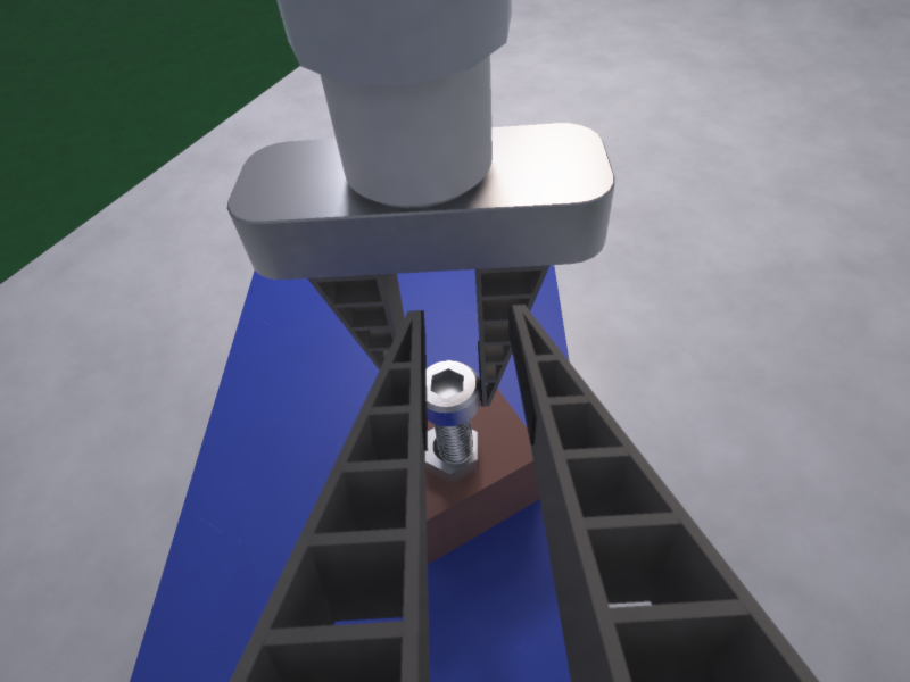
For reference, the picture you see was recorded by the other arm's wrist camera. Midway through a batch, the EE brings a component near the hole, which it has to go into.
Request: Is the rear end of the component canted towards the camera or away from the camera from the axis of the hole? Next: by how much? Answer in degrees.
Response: 3° away
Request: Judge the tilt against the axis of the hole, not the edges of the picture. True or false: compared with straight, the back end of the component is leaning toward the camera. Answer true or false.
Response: false
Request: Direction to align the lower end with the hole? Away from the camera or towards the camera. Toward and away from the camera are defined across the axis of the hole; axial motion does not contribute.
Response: Away
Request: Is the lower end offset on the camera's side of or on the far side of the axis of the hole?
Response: Camera's side
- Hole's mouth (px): (450, 445)
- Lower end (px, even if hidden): (456, 449)
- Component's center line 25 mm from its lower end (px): (452, 424)
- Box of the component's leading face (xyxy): [439, 435, 472, 463]
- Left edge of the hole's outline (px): (432, 448)
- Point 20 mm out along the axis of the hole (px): (447, 427)
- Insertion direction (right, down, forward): [0.07, 0.62, 0.78]
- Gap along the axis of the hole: 2 mm
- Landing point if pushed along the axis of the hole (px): (456, 450)
